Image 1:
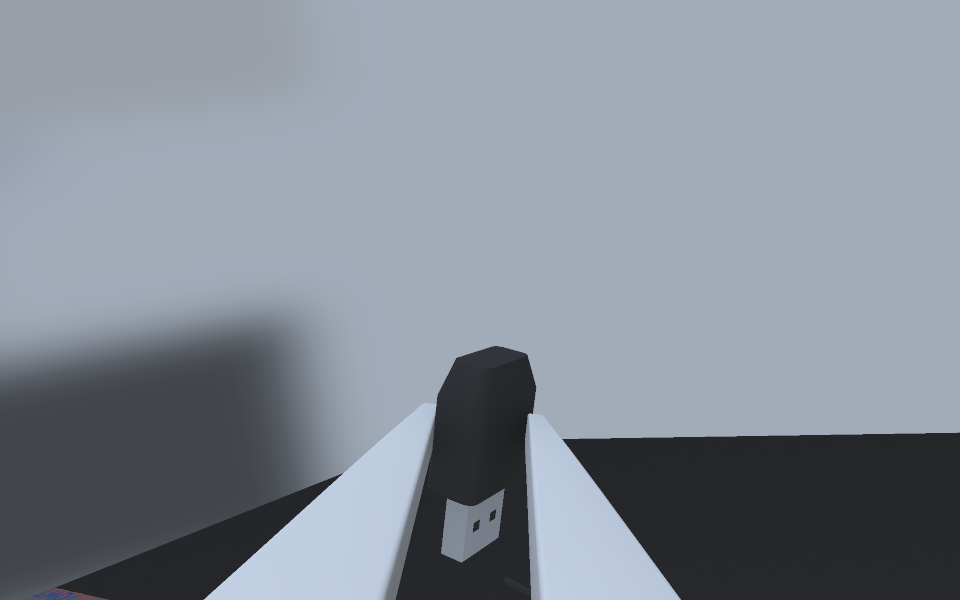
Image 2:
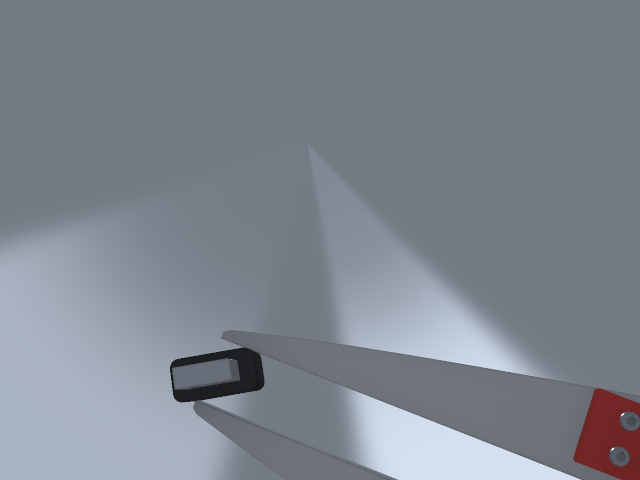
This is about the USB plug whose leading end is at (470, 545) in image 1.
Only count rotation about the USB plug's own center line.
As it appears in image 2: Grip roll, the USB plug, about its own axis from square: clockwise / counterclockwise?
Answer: counterclockwise
